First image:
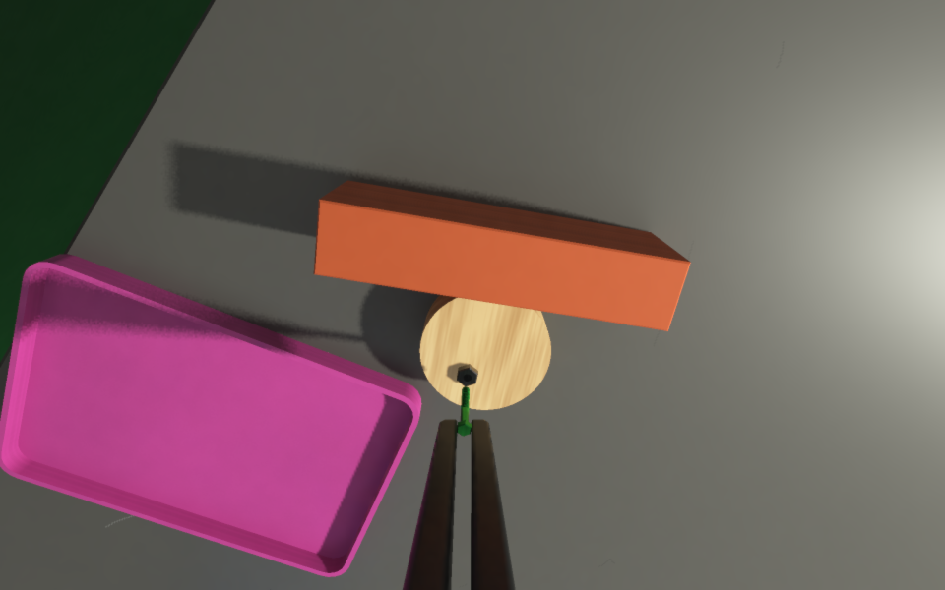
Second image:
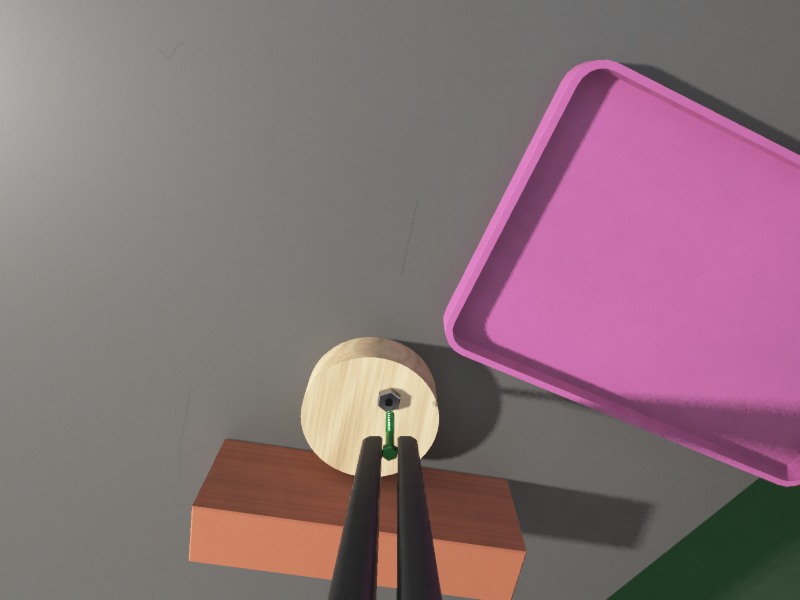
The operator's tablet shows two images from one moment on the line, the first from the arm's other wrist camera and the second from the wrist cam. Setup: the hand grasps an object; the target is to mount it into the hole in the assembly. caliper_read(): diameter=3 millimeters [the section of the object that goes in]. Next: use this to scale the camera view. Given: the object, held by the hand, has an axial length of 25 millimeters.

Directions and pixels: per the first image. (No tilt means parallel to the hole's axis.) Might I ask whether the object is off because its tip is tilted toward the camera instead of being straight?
Yes

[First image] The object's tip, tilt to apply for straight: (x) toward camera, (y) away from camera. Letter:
y

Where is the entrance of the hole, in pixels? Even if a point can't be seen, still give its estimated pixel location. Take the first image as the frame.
[467, 377]

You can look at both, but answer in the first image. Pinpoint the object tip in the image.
[465, 389]

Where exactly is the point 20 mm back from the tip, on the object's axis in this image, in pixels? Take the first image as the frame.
[464, 421]

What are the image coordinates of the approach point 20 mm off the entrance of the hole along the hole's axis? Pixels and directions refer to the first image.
[466, 405]

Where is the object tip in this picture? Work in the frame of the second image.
[390, 414]

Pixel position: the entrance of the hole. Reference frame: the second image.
[388, 402]

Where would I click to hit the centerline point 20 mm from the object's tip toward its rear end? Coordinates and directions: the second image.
[389, 445]

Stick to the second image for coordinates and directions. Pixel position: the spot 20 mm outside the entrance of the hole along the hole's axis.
[387, 433]

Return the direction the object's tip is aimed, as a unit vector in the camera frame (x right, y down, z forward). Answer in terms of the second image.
[-0.01, -0.31, 0.95]

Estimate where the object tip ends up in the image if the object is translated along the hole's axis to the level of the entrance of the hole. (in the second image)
[390, 401]

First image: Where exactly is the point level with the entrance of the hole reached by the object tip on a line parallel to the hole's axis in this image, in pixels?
[465, 378]

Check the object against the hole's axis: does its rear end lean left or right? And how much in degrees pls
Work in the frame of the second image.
right, 1 degree
